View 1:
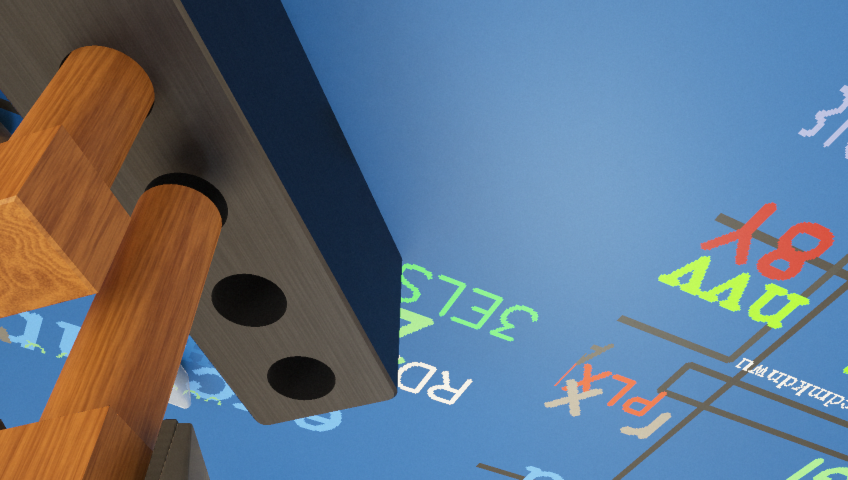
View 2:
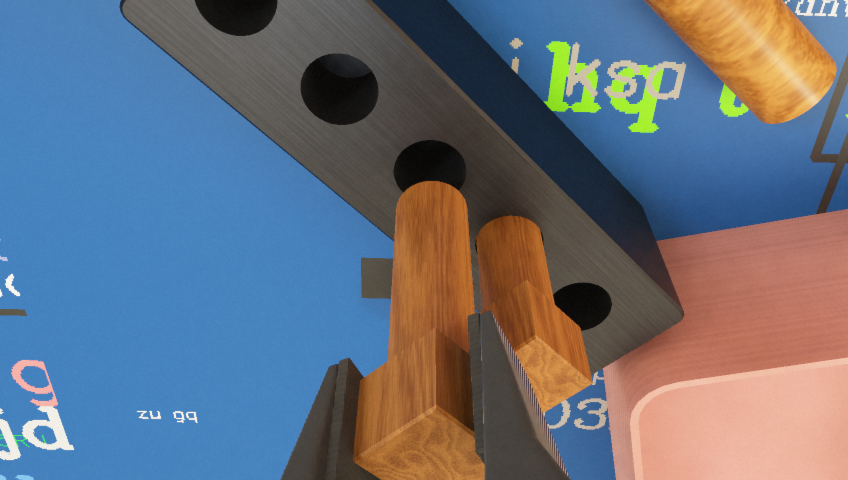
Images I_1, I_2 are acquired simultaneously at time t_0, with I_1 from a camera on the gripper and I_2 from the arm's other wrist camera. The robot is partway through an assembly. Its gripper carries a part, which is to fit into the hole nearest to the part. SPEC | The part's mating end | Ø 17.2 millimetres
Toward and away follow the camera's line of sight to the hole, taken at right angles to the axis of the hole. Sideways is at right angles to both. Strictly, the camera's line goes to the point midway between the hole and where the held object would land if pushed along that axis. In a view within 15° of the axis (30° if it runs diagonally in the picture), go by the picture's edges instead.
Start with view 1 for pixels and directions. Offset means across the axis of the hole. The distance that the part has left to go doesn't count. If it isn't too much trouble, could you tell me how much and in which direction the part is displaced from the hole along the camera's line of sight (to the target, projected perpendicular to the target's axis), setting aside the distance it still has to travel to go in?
5.0 mm toward the camera
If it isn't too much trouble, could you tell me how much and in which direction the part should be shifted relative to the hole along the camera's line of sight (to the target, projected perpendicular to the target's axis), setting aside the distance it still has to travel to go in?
5.0 mm away from the camera
